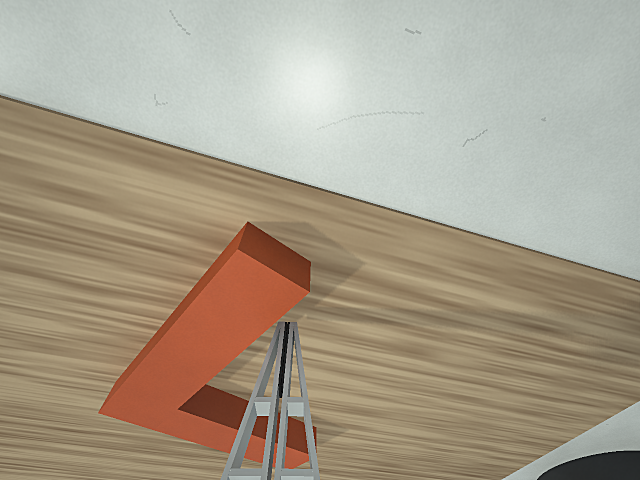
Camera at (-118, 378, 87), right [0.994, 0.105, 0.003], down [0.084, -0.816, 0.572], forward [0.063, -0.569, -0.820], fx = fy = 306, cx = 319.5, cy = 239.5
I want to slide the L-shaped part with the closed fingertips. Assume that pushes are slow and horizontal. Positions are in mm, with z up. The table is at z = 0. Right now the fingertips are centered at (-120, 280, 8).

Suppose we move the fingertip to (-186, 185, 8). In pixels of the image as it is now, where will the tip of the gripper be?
(160, 432)

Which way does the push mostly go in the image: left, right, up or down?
left

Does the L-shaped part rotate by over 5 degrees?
No.

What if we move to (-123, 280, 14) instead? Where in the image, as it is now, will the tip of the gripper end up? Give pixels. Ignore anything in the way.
(278, 339)
